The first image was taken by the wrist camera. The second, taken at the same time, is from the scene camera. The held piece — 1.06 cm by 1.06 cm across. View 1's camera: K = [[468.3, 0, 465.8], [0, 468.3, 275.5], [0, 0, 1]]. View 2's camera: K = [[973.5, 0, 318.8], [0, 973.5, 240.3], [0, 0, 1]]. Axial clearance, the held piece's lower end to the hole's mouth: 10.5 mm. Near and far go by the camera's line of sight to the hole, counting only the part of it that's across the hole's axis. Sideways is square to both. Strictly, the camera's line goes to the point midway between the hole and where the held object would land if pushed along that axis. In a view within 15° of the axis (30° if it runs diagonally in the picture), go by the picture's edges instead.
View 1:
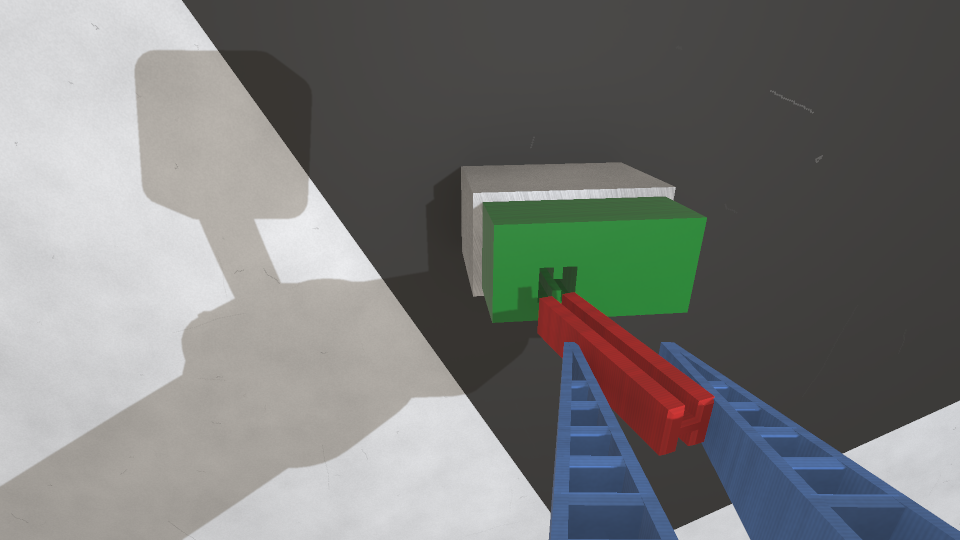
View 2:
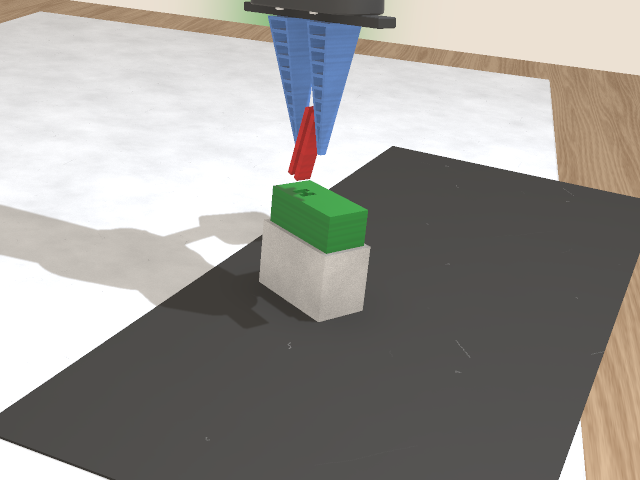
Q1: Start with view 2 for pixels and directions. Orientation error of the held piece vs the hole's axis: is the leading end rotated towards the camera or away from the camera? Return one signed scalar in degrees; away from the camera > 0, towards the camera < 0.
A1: 11.8

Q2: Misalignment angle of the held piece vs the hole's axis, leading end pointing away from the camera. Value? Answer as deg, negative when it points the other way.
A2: 11.8

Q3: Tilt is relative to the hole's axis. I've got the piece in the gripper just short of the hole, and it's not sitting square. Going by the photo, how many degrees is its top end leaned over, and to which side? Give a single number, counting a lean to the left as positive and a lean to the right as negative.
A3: -9.0°

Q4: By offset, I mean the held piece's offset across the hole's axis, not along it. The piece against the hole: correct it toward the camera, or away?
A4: toward the camera

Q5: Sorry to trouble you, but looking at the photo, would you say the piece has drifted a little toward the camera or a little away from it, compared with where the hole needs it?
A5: away
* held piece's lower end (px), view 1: (554, 311)
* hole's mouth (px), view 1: (557, 284)
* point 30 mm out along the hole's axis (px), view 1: (592, 338)
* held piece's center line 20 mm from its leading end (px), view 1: (597, 348)
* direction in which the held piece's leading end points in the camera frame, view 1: [-0.35, -0.38, 0.86]
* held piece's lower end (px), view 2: (298, 176)
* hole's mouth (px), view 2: (304, 192)
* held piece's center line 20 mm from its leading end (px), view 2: (306, 149)
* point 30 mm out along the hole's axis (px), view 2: (308, 148)
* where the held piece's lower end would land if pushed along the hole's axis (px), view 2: (297, 191)
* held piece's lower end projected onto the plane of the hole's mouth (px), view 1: (544, 294)
